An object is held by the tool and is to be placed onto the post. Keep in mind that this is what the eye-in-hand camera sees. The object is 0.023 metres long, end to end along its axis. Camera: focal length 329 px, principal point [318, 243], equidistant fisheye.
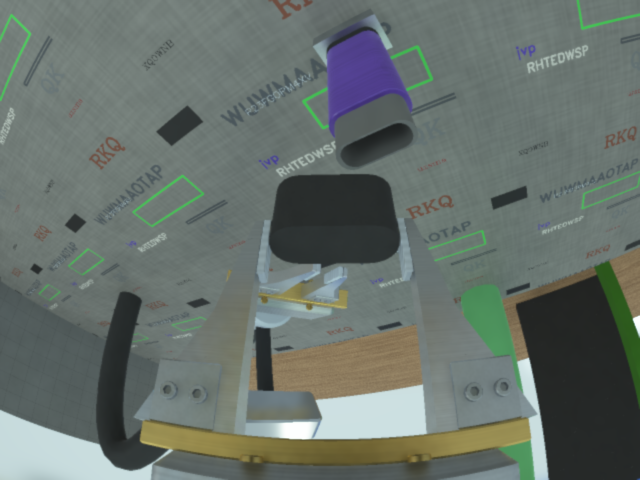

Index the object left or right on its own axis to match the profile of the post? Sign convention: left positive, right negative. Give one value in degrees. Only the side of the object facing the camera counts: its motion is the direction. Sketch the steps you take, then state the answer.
Across its leading end, its midline runs from [277, 195] to [390, 194]
Matched to the post, that would run from [287, 214] to [386, 172]
So it's rolled about 30° right
Answer: +30
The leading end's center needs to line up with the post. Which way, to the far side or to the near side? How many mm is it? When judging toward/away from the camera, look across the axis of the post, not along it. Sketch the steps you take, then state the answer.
Leading end at [334, 194], post at [376, 145]
Gap along the axis ≈ 25.0 mm
Pushed straight on, it lands at [332, 152]
Its miss has a component of 1.5 px to the far side
Scale that way ≈ 1.98 px/mm
Offset = 1.5 / 1.98 = 0.8 mm
Answer: 0.8 mm to the near side
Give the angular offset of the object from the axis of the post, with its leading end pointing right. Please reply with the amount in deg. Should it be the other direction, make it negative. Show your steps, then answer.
Leading end at [334, 194]
20 mm back along its center line: [334, 239]
If it were straight, that would be at [335, 239]
The difference has a component of 0.9 px left
At about 3.2 px/mm, that's 0.9 / 3.2 = 0.3 mm
Its back end leans asin(0.3 / 20) = 1° that way, so its leading end points right
Answer: +1
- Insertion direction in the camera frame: [0.01, -0.79, 0.61]
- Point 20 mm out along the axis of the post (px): [383, 178]
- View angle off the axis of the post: 36°
